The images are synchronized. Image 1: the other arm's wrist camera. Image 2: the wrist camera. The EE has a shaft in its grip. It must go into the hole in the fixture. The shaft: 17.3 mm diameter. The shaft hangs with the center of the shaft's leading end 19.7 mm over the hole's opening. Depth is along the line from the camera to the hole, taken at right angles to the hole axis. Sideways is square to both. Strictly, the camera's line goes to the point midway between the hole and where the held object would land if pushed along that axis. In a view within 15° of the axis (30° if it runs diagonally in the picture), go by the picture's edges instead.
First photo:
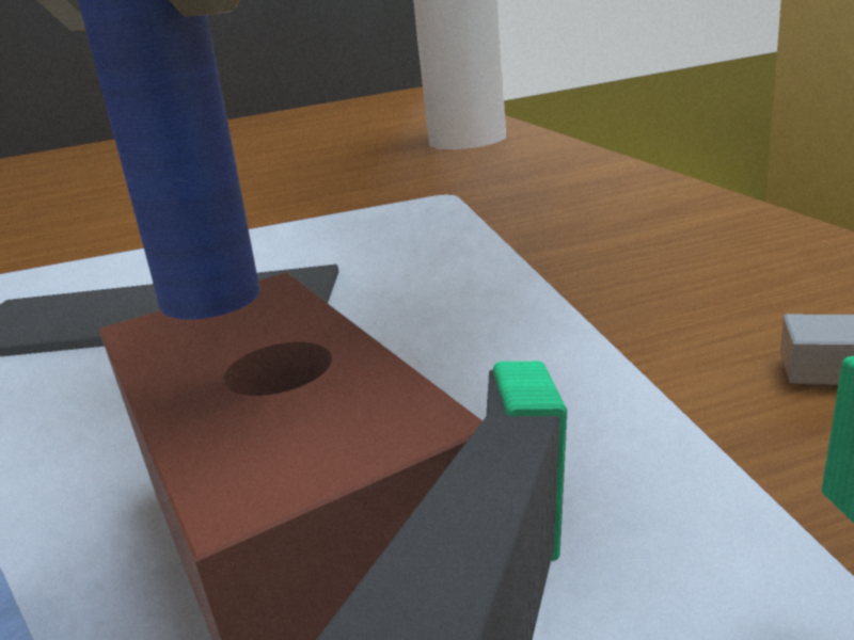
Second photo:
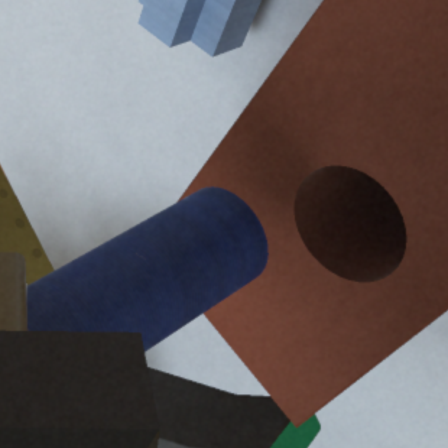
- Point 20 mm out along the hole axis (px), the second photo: [276, 266]
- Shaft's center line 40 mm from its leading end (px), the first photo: [155, 57]
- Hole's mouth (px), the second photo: [347, 224]
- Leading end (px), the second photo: [225, 234]
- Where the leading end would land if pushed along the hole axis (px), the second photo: [295, 196]
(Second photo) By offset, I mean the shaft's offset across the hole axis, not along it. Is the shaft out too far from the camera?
Yes
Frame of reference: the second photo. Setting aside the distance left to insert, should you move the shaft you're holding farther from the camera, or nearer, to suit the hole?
Nearer
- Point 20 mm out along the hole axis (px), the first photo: [255, 272]
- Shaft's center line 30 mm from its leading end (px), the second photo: [97, 312]
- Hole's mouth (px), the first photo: [278, 367]
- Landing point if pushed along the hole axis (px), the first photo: [236, 392]
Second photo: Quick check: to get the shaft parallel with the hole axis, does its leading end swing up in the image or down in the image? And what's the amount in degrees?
Down, 2°
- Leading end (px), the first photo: [210, 296]
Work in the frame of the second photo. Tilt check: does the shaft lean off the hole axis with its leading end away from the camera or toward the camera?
Toward
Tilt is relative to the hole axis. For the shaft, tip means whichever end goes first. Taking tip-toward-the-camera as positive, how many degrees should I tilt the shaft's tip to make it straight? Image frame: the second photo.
-3 degrees
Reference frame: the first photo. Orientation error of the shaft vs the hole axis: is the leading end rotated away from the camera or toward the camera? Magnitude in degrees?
Away, 3°
